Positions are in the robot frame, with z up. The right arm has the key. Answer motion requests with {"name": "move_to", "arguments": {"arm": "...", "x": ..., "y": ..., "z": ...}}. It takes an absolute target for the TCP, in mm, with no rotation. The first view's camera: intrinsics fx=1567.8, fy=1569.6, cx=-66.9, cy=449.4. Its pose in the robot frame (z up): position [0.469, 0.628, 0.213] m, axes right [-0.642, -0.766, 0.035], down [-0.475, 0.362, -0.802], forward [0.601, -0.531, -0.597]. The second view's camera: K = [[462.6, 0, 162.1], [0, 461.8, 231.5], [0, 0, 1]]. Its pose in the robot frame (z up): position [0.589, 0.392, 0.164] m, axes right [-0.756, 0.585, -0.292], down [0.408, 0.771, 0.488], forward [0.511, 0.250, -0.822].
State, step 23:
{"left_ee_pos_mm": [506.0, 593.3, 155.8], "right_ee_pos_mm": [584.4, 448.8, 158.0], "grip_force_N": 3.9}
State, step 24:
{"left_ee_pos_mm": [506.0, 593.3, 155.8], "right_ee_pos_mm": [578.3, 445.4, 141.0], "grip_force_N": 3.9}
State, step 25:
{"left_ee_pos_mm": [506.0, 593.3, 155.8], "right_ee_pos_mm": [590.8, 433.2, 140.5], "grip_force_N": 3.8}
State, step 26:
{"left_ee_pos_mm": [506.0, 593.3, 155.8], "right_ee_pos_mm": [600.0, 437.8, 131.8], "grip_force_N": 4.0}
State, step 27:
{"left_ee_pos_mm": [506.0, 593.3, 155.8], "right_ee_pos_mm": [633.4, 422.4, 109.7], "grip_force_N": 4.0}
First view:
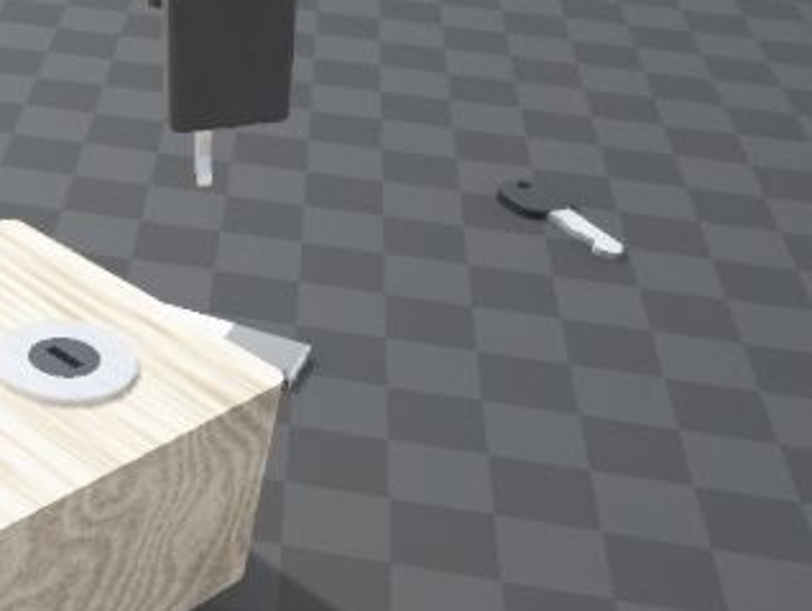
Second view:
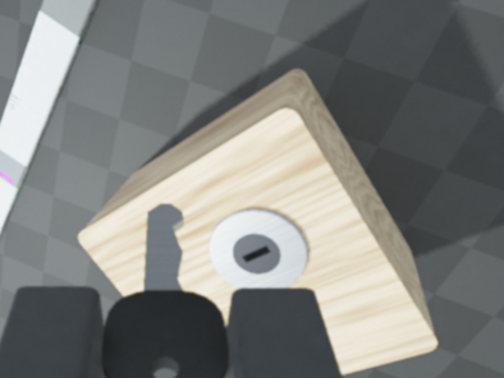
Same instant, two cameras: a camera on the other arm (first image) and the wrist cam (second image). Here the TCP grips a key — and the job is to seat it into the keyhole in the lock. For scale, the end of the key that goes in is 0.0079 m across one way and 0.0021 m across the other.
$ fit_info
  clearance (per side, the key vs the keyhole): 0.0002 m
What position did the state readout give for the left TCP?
[506.0, 593.3, 155.8]

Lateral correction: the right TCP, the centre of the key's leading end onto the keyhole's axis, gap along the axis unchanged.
{"name": "move_to", "arguments": {"arm": "right", "x": 634.4, "y": 454.5, "z": 109.7}}

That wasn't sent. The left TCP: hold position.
{"name": "move_to", "arguments": {"arm": "left", "x": 506.0, "y": 593.3, "z": 155.8}}
